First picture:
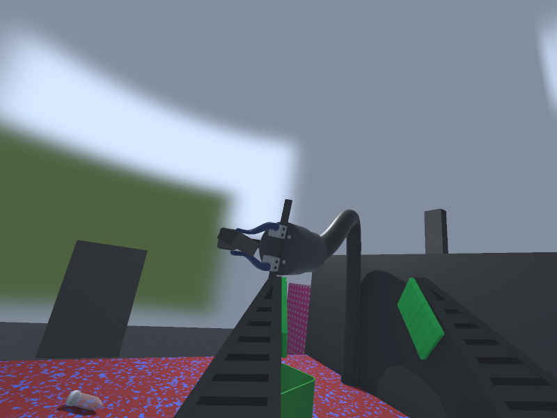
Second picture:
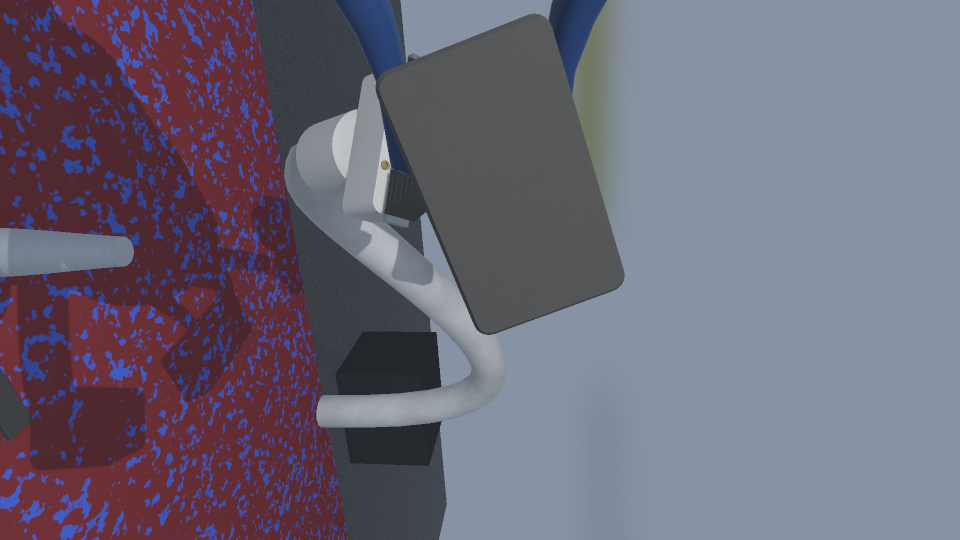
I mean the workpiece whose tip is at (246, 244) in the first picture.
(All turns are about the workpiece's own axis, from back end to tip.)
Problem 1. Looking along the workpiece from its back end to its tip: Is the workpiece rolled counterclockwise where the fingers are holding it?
Yes
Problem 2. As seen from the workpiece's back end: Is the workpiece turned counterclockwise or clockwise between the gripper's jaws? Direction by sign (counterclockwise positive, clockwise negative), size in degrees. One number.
+17.6
